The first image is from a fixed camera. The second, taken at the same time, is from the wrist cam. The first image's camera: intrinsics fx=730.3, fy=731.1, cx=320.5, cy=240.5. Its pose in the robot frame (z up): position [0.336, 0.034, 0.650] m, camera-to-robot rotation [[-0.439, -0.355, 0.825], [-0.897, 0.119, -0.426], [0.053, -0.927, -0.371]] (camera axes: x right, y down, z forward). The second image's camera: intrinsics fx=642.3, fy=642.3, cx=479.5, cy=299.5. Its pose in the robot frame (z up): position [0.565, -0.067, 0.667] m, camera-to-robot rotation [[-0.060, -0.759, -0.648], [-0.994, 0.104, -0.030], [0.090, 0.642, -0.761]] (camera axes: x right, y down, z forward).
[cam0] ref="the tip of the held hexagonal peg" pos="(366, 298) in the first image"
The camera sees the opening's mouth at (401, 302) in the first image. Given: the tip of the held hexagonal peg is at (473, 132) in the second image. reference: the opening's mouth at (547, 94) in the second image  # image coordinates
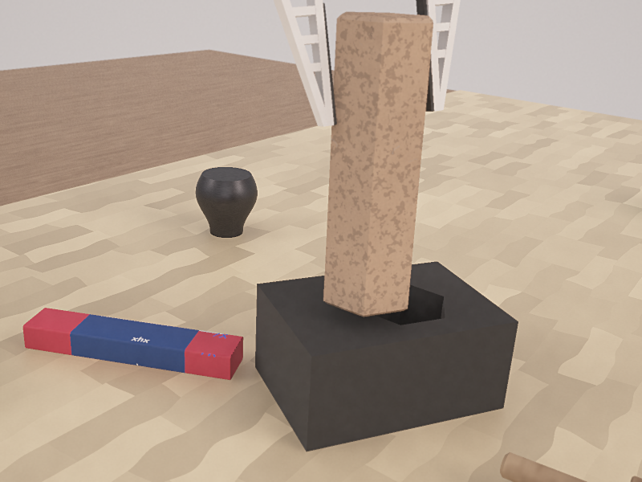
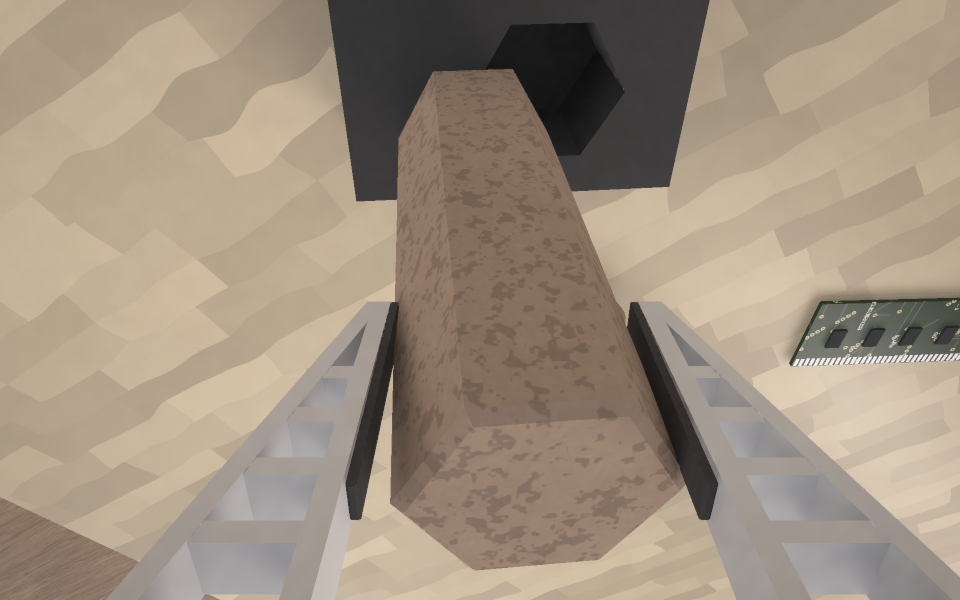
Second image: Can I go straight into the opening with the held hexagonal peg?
No. Shift the held hexagonal peg 16 mm right. Then slide it straight in.
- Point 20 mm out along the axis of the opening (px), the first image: (408, 245)
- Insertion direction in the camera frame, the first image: [-0.05, 0.93, 0.37]
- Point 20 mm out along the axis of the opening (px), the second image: (567, 140)
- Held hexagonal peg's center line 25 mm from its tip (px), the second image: (485, 196)
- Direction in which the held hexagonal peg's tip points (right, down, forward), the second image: [-0.09, -0.62, 0.78]
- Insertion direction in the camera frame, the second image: [-0.09, -0.64, 0.76]
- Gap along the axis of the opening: 6 mm
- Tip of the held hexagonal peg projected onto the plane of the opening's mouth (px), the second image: (470, 119)
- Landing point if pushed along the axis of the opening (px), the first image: (365, 315)
